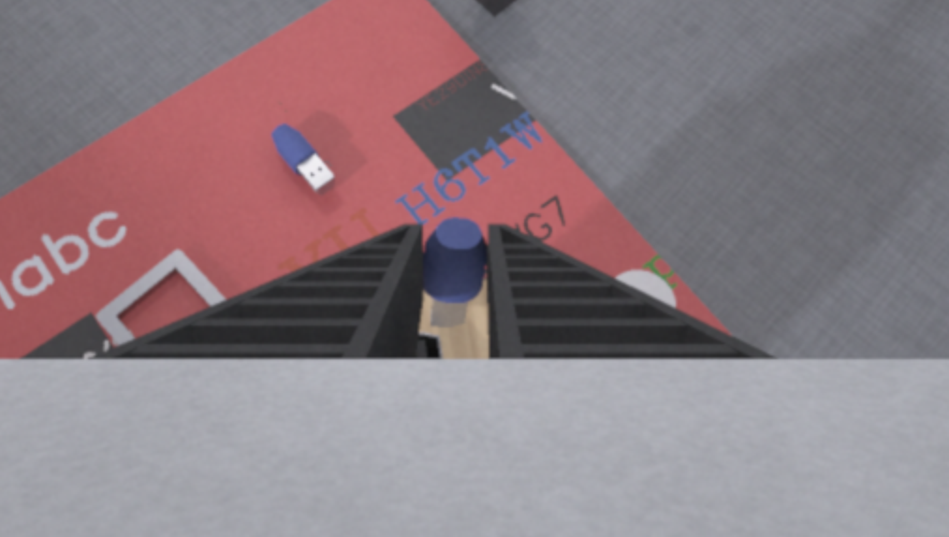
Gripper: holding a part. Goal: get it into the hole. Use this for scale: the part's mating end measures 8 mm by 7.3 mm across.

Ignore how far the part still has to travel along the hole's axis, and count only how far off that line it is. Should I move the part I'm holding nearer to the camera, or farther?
I should move it nearer.

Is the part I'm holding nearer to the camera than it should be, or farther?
It's farther than it should be.

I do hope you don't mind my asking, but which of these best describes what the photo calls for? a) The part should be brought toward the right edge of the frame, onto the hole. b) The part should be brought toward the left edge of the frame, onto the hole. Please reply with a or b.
b

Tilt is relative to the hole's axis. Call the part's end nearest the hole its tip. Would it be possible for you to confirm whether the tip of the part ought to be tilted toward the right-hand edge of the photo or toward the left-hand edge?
It ought to be tilted toward the right-hand edge.

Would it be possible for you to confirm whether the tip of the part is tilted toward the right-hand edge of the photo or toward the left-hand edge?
It is tilted toward the left-hand edge.

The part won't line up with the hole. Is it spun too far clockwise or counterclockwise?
It's spun 10° too far clockwise.

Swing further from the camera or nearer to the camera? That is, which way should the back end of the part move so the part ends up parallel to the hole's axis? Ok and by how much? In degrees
12° nearer

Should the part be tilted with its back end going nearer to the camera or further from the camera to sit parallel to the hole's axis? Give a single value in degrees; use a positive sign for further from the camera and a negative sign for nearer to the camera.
-12
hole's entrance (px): (421, 353)
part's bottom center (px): (447, 311)
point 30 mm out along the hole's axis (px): (414, 309)
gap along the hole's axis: 4.6 mm
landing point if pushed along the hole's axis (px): (448, 318)
